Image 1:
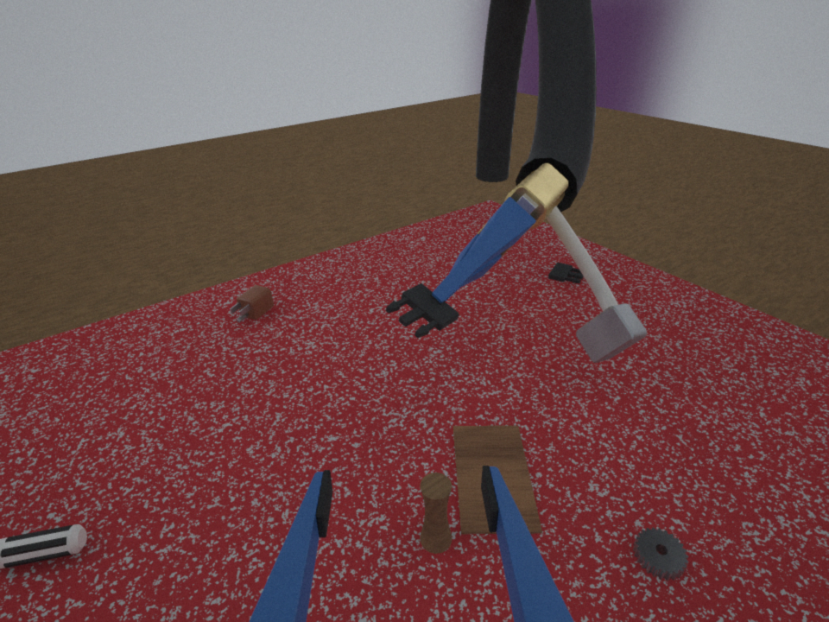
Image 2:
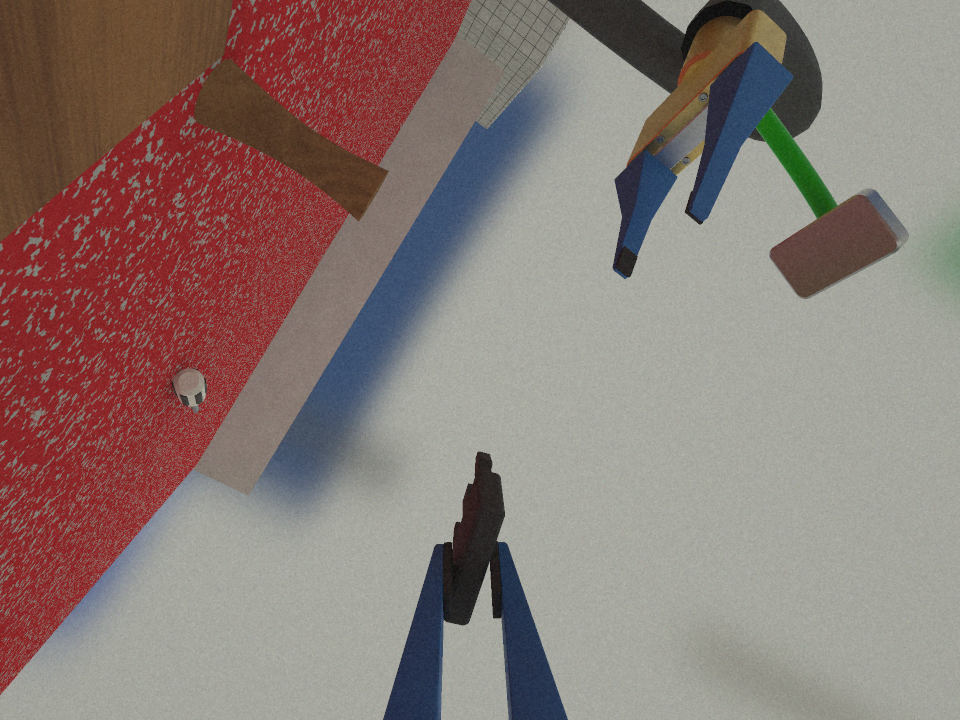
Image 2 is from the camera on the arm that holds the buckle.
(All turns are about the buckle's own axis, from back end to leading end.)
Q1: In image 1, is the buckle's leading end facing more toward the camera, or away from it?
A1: Toward
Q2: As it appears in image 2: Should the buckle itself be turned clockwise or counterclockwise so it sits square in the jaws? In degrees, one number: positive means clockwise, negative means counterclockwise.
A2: -17
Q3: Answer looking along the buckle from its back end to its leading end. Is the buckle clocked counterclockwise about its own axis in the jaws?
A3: No
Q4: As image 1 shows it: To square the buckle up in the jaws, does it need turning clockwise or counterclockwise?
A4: Clockwise
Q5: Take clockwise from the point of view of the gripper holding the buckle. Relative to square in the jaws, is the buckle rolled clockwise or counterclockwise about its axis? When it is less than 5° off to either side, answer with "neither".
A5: Clockwise
